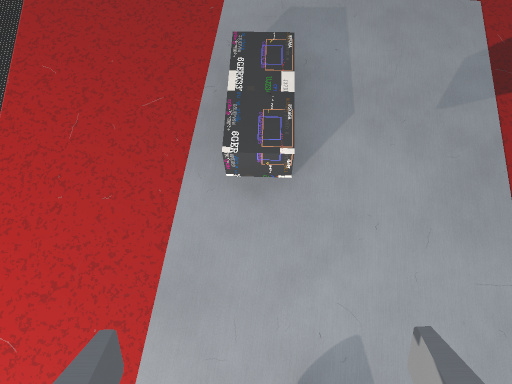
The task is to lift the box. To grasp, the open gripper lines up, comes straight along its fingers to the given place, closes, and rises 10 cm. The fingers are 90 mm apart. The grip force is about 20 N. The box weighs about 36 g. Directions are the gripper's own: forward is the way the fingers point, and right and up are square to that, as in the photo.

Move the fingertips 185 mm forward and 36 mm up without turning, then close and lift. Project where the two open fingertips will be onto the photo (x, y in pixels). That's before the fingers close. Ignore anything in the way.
(195, 102) and (325, 100)

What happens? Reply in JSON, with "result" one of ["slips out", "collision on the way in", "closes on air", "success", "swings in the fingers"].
{"result": "success"}

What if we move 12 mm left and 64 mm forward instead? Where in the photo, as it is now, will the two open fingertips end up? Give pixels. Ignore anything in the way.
(139, 239) and (336, 236)

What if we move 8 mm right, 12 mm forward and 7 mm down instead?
(158, 334) and (419, 331)

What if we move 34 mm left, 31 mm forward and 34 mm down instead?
(75, 351) and (291, 349)

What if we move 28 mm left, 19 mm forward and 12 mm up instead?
(50, 279) and (313, 276)

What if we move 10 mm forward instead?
(129, 324) and (399, 321)

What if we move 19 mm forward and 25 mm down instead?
(147, 356) and (383, 354)
